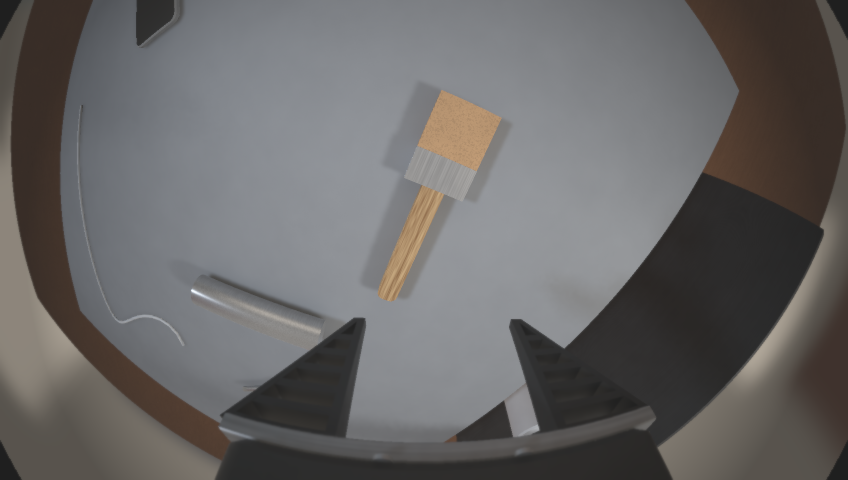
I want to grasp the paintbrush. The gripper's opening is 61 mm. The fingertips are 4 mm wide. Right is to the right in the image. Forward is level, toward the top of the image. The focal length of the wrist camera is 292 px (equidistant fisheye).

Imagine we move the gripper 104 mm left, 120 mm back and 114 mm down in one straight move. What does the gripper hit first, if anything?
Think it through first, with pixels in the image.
Path of the gripper's tip: [439, 324] to [324, 337]
Height above the table: 135 mm to 21 mm
After 173 mm, a finger hits the steel rod at [296, 335].
Answer: The steel rod
